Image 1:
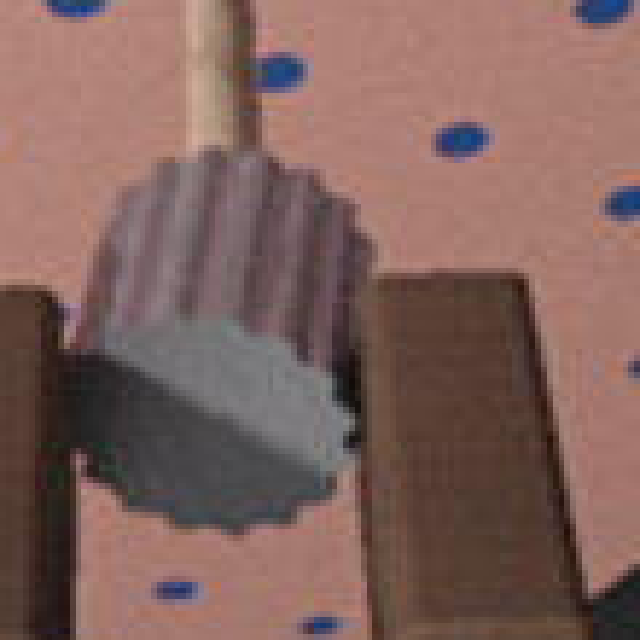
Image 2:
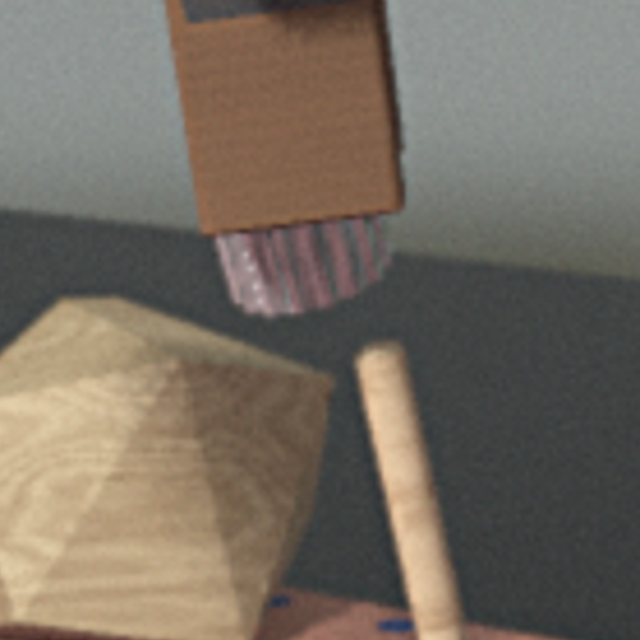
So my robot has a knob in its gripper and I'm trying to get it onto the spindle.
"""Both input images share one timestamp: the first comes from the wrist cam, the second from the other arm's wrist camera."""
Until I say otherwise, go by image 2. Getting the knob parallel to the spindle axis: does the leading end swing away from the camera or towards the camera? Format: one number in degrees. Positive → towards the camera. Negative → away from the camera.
+9
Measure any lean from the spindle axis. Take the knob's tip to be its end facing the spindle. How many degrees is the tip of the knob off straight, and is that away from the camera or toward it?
9°, away from the camera
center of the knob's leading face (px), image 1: (238, 255)
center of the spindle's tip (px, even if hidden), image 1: (230, 225)
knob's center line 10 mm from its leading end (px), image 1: (215, 371)
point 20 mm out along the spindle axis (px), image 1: (241, 460)
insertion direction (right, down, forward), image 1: [-0.01, -0.54, 0.84]
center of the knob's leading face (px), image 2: (313, 276)
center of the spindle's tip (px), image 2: (377, 345)
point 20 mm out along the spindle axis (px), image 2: (334, 152)
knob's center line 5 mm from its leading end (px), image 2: (300, 231)
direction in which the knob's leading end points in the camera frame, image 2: [0.23, 0.83, 0.51]
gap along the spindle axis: 8.2 mm
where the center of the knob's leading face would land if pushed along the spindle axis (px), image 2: (331, 355)
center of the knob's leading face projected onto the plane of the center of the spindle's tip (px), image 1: (233, 166)
